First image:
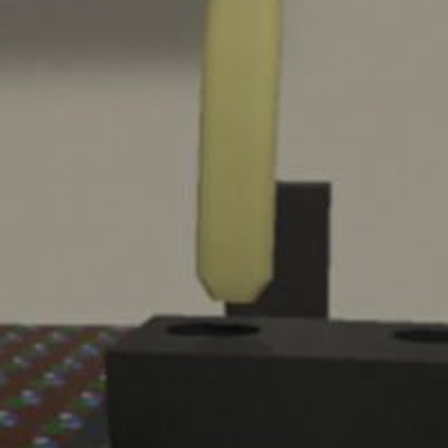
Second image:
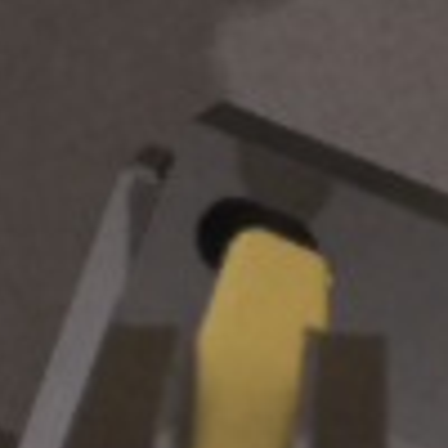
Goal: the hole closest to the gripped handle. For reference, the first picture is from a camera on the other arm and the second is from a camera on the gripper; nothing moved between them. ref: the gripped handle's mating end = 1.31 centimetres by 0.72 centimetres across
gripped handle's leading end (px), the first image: (233, 299)
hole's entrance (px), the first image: (213, 329)
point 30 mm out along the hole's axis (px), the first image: (213, 154)
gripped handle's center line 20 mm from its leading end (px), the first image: (236, 182)
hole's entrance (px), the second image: (256, 245)
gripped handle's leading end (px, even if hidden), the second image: (279, 261)
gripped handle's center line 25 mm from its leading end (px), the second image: (269, 311)
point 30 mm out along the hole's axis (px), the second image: (237, 285)
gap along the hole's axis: 0.54 cm
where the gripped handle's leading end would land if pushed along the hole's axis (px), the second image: (281, 254)
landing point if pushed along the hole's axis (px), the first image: (233, 329)
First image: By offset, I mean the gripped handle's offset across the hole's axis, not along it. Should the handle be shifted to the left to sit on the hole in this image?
Yes
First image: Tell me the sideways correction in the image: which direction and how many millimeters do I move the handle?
Left, 3.5 mm
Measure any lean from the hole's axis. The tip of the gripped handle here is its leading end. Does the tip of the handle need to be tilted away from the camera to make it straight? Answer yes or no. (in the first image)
no
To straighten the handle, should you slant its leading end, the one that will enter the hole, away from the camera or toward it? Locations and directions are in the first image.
toward
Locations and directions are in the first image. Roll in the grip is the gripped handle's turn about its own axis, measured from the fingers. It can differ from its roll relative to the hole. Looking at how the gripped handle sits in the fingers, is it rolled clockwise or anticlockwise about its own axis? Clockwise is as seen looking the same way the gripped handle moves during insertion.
clockwise
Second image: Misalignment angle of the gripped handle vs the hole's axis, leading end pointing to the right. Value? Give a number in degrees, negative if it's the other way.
-0.6
